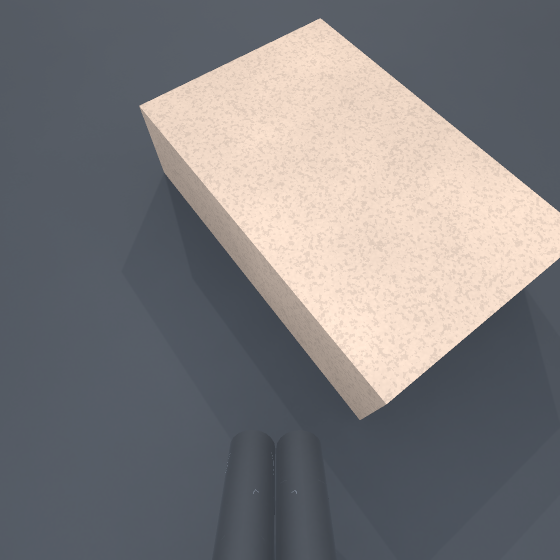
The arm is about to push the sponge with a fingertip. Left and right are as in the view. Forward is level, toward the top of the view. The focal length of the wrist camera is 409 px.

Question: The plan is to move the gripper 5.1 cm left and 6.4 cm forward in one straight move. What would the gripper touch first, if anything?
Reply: Nothing

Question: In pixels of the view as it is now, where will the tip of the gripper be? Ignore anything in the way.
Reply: [104, 230]

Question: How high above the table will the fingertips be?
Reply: 1.2 cm

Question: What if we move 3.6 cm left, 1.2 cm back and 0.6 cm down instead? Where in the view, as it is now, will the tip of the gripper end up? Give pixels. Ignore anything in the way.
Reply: [118, 521]

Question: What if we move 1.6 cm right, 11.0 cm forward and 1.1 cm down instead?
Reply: [319, 139]

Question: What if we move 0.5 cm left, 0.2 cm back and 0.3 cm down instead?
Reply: [253, 474]
